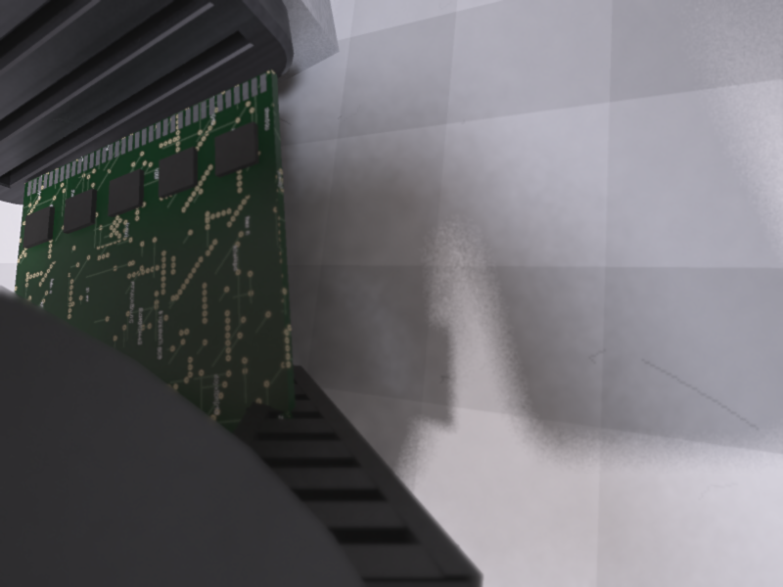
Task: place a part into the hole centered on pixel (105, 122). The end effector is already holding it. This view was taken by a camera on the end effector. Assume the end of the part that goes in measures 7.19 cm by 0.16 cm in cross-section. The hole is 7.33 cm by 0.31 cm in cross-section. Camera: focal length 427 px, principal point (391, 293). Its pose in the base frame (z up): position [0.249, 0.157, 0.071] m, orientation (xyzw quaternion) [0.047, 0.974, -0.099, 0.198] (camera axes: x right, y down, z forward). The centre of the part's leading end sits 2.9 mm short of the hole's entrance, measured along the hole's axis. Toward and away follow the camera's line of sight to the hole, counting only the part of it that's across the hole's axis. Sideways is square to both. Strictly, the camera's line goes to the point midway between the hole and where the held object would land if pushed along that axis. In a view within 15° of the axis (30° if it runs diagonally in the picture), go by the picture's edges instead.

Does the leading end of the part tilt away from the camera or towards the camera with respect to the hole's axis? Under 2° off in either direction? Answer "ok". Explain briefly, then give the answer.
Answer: Leading end at (134, 135)
30 mm back along its center line: (129, 272)
If it were straight, that would be at (137, 269)
The difference has a component of 3.6 px away from the camera
At about 1.88 px/mm, that's 3.6 / 1.88 = 1.9 mm
Its rear end leans asin(1.9 / 30) = 4° that way, so its leading end points towards the camera
So: Towards

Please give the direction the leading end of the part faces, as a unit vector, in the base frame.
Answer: [0.06, -1.00, 0.00]

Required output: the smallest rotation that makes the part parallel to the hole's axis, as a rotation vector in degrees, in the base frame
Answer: [0, 0, 4]

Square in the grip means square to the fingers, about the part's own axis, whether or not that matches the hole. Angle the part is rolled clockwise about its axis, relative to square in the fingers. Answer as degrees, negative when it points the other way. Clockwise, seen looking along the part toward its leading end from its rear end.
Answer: -23

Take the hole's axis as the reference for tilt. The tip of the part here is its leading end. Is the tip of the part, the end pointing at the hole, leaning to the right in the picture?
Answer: Yes

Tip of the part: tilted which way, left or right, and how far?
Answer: 3° to the right

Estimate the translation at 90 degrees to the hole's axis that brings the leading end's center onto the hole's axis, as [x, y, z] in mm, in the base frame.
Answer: [3.6, 0.5, 3.4]

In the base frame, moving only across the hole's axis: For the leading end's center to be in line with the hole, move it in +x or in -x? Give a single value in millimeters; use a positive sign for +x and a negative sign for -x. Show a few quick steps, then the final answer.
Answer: Move right ≈ -4.9 mm, along [-0.58, -0.08, -0.81]
Move away from the camera ≈ 1.0 mm, along [0.81, 0.11, -0.58]
x: -4.9 × -0.58 + 1.0 × 0.81 = 3.7 mm
So: +3.7
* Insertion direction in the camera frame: [-0.18, -0.95, 0.26]
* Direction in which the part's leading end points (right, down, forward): [-0.11, -0.97, 0.23]
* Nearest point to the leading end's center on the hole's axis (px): (105, 134)
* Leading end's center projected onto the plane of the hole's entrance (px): (133, 123)
